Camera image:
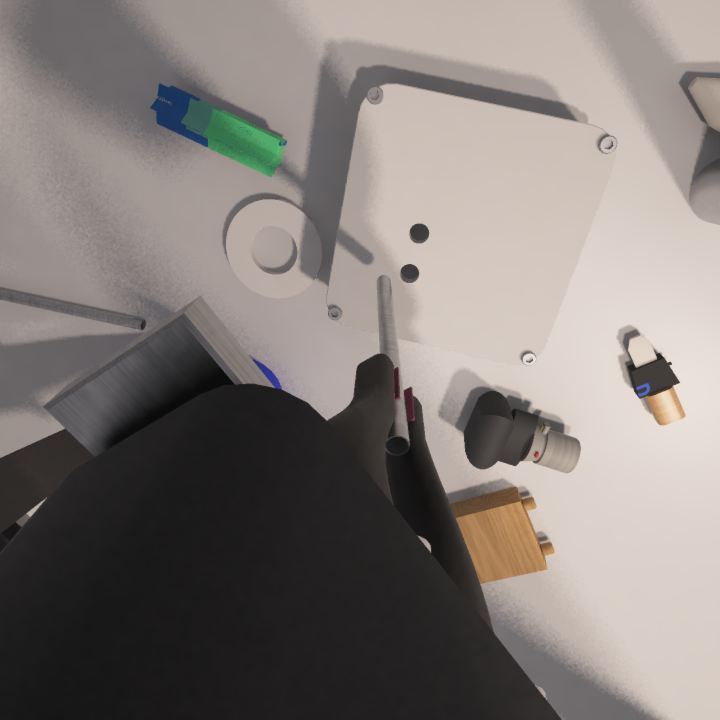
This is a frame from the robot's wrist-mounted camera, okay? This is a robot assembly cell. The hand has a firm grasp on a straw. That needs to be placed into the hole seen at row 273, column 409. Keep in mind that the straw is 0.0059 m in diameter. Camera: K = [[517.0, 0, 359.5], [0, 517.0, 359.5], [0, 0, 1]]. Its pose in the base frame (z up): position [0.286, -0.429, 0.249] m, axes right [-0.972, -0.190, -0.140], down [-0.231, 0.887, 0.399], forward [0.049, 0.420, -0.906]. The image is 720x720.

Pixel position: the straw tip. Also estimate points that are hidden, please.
(383, 281)
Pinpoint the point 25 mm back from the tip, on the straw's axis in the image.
(385, 306)
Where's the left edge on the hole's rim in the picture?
(399, 273)
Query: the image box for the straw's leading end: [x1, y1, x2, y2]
[376, 275, 390, 288]
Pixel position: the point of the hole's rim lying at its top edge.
(409, 264)
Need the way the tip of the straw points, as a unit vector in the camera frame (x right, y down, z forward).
[0.01, -0.49, 0.87]
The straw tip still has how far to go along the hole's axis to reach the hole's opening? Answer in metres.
Can't tell exactly from nearly end-on: probably 0.0010 to 0.0250 m. A look from the side would help.
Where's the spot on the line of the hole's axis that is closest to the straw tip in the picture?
(407, 281)
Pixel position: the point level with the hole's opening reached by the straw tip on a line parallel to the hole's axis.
(386, 274)
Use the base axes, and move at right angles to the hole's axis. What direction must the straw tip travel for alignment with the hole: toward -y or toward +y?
-y
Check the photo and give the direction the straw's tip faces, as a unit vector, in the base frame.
[0.15, -0.07, -0.99]
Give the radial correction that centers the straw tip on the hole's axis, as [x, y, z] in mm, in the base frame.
[-9.6, -2.5, 0.0]
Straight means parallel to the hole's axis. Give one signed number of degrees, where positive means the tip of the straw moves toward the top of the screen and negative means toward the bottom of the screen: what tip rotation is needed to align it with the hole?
-6
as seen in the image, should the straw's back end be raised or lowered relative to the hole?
it should be raised.
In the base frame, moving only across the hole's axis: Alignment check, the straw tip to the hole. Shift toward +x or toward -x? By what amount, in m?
-x, 0.0096 m
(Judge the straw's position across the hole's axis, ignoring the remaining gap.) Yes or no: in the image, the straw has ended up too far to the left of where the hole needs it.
Yes
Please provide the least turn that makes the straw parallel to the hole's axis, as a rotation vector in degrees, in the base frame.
[4, 8, 0]
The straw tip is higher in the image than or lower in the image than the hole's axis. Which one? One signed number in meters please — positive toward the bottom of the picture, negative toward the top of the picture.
0.0006
